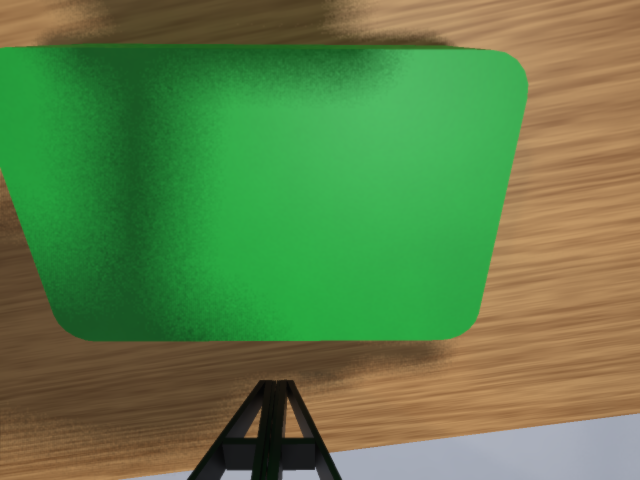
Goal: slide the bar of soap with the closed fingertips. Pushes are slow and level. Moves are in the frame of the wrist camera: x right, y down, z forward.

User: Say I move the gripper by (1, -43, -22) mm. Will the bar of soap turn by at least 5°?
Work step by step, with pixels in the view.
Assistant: The push goes from (276, 388) to (271, 229).
In the view, it goes mostly up.
The center of mass is at (268, 195).
The push's line passes through the center of mass.
Pushing up, through the center of mass, slides it with almost no turn.
Answer: No
